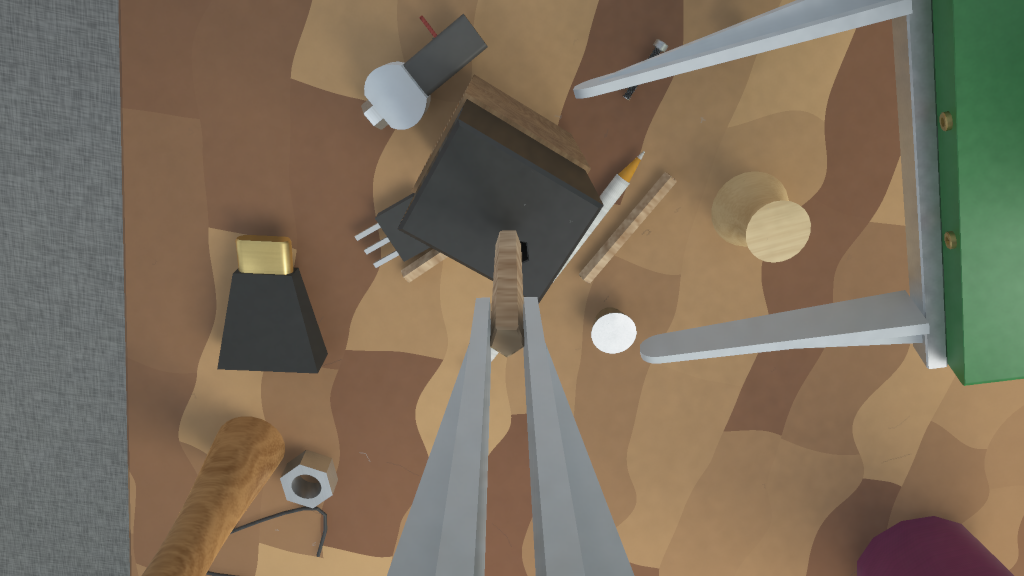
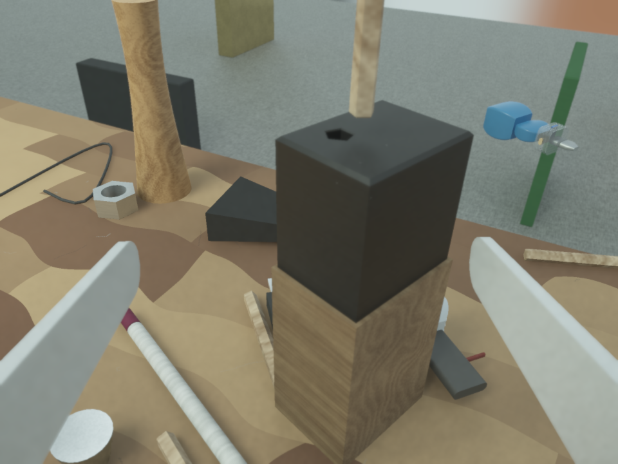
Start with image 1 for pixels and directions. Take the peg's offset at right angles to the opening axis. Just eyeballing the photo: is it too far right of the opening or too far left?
It's too far left.

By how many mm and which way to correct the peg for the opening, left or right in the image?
1.9 mm right

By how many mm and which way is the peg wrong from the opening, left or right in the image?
1.9 mm left

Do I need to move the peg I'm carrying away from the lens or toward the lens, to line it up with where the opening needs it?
I need to move it away from the lens.

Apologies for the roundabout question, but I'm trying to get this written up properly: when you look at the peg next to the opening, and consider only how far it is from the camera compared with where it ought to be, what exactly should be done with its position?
Move it farther from the camera

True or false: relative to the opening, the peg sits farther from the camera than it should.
False

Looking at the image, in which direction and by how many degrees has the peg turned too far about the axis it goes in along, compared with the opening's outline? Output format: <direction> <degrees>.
counterclockwise 14

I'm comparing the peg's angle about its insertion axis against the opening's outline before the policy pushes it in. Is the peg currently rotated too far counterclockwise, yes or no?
Yes.

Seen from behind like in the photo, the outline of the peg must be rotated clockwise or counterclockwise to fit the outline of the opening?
clockwise
